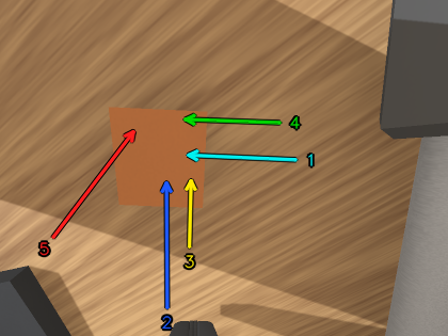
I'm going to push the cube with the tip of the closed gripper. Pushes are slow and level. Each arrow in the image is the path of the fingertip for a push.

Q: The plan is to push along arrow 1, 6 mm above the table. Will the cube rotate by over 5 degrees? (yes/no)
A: no

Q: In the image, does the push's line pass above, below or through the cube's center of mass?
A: Through it

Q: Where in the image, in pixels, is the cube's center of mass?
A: [164, 156]

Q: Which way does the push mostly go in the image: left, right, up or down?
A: left

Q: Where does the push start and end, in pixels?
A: From [295, 159] to [188, 155]
